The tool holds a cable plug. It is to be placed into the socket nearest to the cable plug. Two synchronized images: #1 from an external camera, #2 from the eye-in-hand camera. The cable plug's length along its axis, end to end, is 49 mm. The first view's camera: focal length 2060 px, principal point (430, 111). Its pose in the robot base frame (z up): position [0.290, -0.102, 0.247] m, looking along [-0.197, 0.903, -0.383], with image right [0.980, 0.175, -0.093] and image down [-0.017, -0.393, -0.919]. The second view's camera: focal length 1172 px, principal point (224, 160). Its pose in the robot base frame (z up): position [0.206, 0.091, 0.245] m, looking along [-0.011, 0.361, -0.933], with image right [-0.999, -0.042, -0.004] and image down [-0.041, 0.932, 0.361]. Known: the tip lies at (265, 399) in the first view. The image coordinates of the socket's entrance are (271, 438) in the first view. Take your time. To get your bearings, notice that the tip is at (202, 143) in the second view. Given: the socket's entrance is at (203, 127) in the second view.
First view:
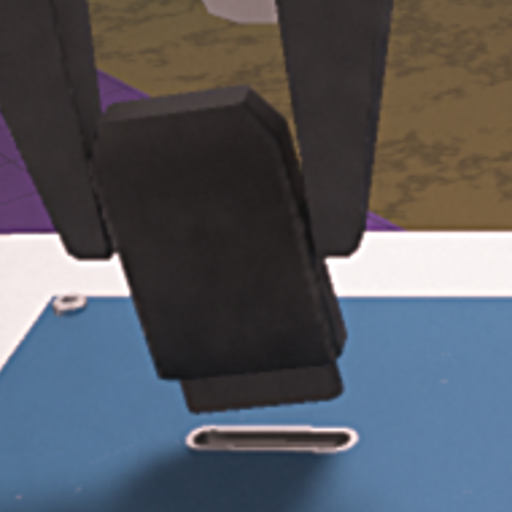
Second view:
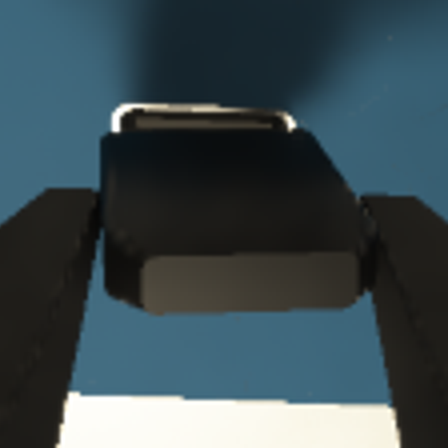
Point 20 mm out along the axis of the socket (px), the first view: (254, 317)
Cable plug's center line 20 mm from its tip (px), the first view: (229, 283)
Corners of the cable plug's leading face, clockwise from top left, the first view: (193, 398), (345, 382), (340, 400), (186, 416)
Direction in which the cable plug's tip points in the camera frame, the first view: [0.22, 0.88, 0.43]
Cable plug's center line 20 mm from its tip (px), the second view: (218, 189)
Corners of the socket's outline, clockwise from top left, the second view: (119, 107), (288, 114), (286, 146), (118, 139)
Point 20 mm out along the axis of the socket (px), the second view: (200, 181)
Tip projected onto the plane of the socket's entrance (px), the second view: (203, 127)
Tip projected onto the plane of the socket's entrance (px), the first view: (271, 438)
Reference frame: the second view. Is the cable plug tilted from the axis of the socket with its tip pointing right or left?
Left
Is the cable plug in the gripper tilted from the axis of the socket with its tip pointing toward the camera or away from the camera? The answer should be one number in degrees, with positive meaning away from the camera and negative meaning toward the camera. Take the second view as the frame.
5
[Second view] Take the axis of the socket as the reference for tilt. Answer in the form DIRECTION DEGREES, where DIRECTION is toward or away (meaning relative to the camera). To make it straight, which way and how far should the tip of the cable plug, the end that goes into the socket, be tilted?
toward 5
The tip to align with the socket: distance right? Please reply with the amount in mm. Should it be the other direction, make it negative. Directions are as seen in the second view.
0.0
